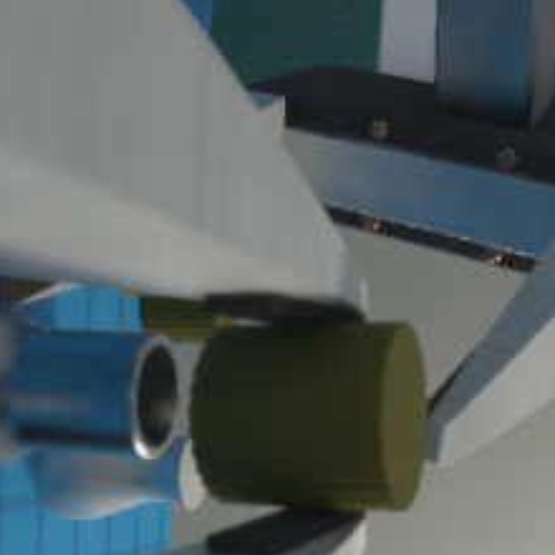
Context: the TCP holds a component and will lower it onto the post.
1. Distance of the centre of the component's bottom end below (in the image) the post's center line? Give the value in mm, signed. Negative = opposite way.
2
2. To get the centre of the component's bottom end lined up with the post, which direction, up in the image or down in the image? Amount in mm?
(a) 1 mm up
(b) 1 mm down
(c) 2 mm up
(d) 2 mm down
c
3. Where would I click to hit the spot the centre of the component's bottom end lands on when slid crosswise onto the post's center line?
(232, 400)
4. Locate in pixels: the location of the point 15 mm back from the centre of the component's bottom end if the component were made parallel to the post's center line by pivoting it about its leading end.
(347, 421)
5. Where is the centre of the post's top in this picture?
(158, 396)
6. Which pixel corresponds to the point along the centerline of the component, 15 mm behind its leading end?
(344, 416)
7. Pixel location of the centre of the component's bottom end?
(229, 414)
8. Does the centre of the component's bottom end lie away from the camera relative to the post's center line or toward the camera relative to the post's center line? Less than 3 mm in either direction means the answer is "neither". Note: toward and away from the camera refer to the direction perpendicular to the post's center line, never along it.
neither
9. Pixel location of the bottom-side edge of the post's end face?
(154, 459)
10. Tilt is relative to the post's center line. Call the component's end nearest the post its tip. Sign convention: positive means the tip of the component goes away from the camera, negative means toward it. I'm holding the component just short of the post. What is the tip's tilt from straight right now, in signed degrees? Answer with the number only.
5.8
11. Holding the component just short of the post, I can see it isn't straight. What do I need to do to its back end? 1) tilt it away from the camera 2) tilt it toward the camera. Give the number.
1
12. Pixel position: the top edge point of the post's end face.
(162, 332)
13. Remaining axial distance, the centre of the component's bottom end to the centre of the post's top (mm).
10 mm
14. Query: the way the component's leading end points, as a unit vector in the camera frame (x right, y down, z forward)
[-0.97, 0.00, 0.25]
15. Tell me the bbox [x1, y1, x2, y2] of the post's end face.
[130, 332, 182, 459]
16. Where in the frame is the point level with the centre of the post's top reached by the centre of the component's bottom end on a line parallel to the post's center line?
(153, 409)
